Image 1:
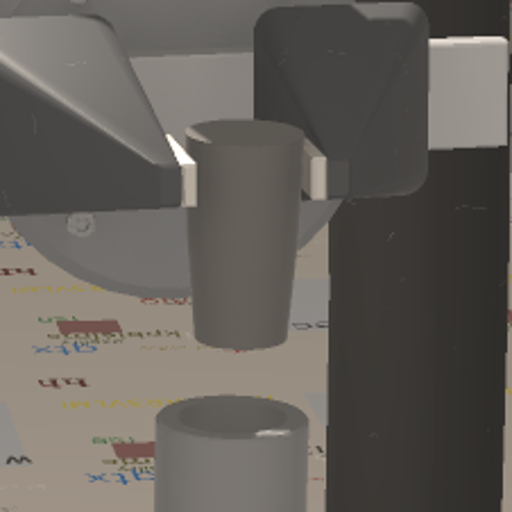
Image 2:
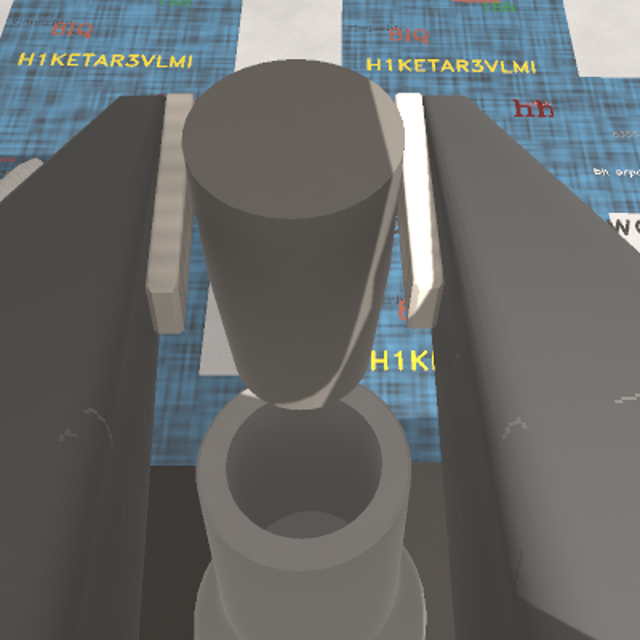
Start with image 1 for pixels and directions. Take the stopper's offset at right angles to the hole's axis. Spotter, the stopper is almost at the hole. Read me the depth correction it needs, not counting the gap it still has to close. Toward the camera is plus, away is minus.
-6 mm

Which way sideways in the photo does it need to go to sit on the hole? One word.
left
